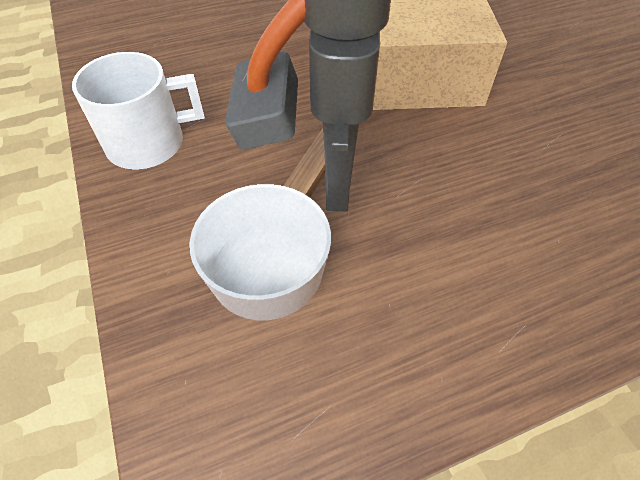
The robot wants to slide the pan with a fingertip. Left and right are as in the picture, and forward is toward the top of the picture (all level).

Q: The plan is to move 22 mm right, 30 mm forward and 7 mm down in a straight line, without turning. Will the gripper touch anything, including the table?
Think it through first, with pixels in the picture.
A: Path of the gripper's tip: (337, 203) to (359, 183)
Height above the table: 36 mm to 29 mm
Nothing is in the way.
Answer: No.
